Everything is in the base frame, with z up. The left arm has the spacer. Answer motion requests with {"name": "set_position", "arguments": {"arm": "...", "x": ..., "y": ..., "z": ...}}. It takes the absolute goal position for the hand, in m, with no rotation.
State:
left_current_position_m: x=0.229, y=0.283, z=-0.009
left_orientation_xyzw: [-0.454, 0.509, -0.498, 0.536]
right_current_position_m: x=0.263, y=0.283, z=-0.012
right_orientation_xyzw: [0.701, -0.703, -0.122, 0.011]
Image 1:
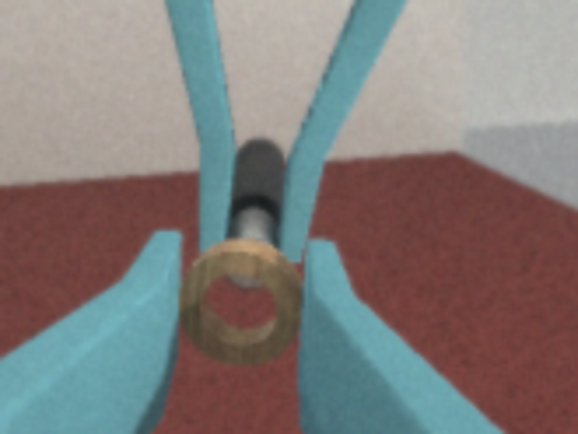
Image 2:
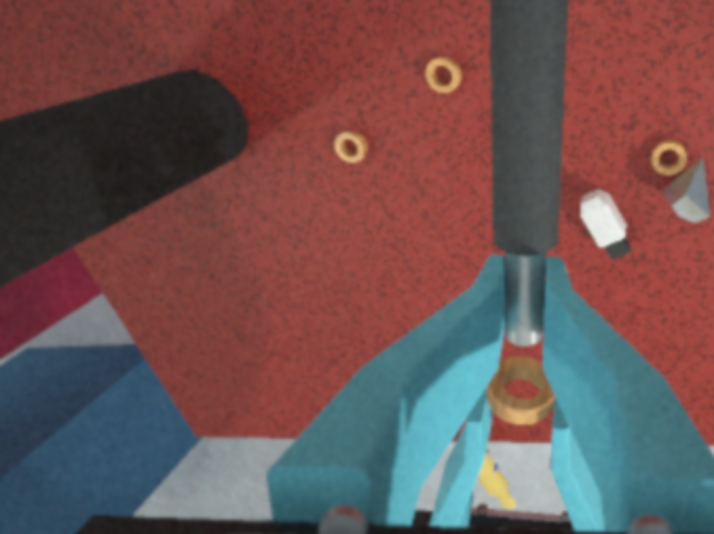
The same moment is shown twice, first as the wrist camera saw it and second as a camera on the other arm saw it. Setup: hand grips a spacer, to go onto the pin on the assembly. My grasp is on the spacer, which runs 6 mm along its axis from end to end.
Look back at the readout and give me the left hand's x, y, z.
x=0.229, y=0.283, z=-0.009
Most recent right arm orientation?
[0.701, -0.703, -0.122, 0.011]
